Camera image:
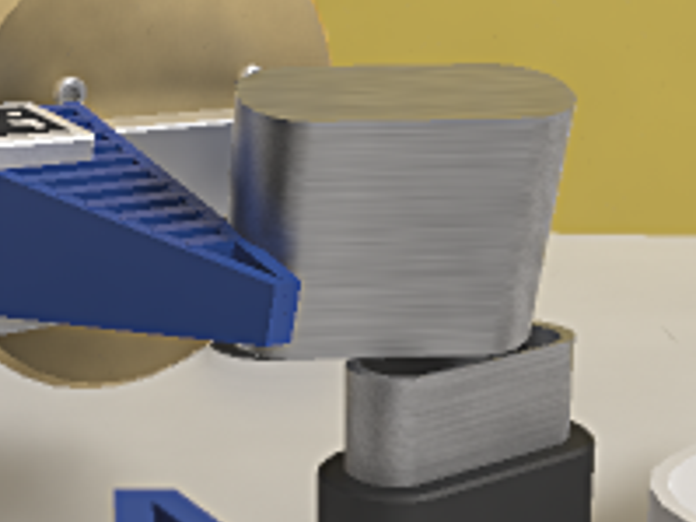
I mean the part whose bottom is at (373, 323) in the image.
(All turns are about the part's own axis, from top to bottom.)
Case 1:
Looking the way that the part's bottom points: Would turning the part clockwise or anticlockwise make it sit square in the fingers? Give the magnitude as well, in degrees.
29 degrees anticlockwise
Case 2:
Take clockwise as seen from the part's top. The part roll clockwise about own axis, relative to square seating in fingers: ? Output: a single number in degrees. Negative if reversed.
29
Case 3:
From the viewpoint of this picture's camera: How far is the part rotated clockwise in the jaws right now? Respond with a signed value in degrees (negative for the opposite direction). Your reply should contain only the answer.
29
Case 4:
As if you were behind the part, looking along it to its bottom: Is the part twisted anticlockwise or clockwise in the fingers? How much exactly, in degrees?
29 degrees clockwise
